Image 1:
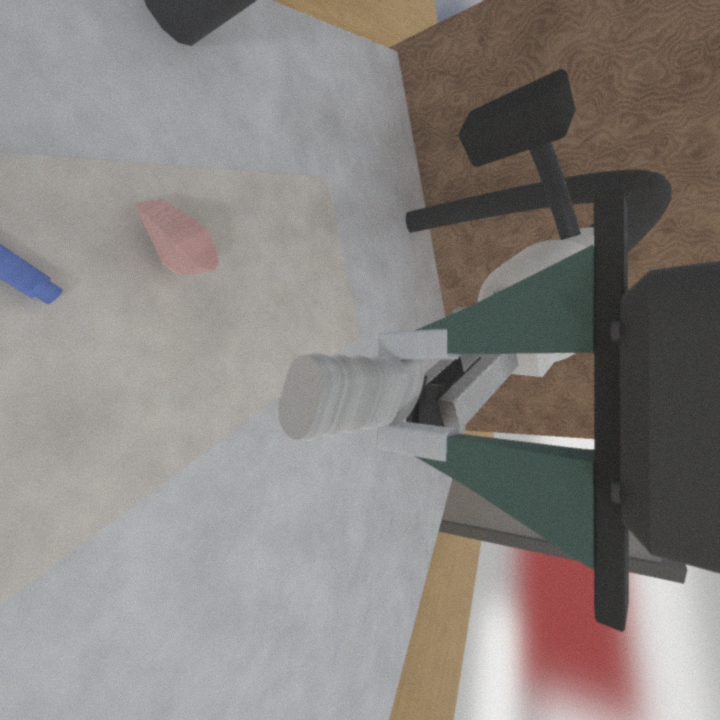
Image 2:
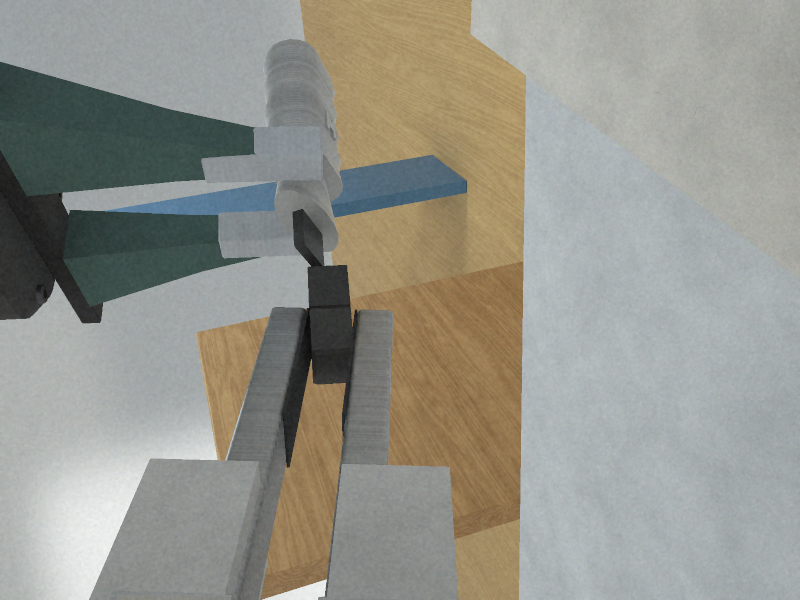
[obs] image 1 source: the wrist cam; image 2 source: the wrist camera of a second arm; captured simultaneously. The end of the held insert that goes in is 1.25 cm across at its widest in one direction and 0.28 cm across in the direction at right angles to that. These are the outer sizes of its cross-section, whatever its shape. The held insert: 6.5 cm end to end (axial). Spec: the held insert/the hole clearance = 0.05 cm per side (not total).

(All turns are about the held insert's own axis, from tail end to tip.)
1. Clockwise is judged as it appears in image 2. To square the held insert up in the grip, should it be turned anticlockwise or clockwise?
clockwise
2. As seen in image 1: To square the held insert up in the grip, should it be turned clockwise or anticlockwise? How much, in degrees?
23 degrees anticlockwise
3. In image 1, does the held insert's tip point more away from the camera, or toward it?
away
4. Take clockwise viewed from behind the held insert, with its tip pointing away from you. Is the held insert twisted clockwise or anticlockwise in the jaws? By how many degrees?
23 degrees clockwise
